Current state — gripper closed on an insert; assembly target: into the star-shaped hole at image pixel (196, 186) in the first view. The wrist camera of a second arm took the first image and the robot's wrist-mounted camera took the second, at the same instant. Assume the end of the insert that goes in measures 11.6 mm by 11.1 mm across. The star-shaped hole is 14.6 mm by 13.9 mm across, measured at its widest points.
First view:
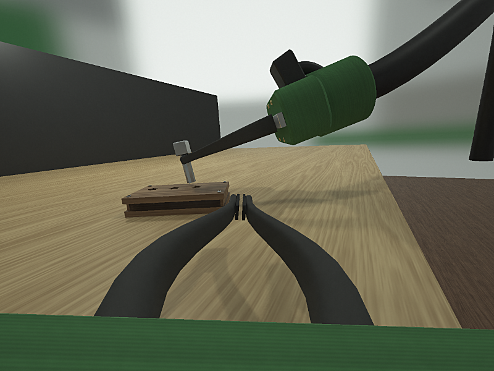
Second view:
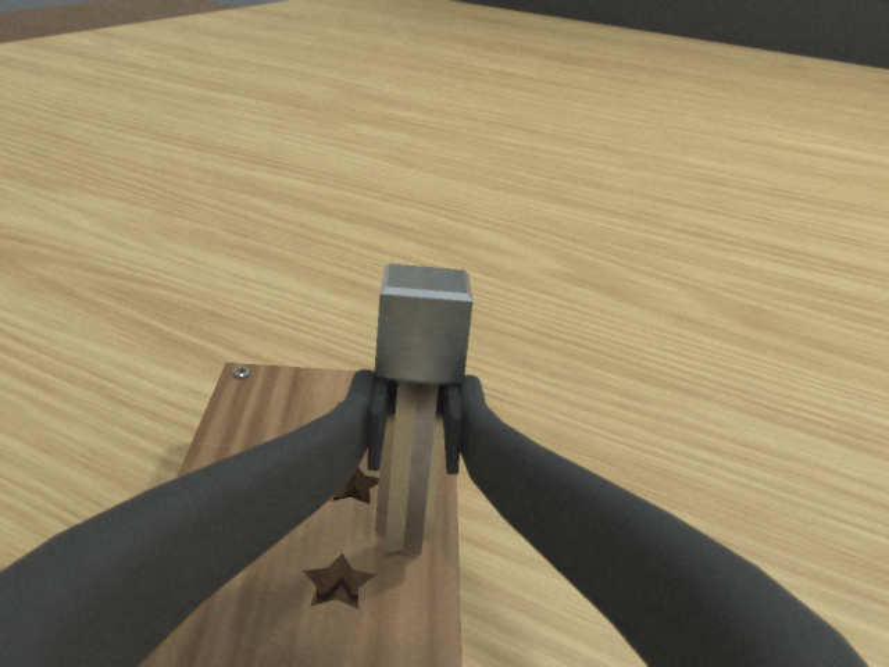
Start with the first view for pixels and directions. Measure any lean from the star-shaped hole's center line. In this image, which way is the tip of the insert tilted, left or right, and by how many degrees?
Right, 8 degrees
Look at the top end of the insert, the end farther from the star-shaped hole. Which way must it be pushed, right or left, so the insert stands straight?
Right
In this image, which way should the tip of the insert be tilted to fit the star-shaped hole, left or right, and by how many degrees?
Left, 8 degrees
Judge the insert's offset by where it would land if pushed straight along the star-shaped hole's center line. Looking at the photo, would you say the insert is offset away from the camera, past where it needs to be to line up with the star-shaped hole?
Yes
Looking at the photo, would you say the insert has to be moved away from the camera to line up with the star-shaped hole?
No
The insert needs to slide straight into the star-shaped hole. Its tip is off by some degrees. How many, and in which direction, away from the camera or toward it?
3 degrees, toward the camera.
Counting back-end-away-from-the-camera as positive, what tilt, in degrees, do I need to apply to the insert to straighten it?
-3 degrees
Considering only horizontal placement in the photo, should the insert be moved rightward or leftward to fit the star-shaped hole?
It should be moved rightward.
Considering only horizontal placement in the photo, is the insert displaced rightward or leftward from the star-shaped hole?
It's displaced leftward.
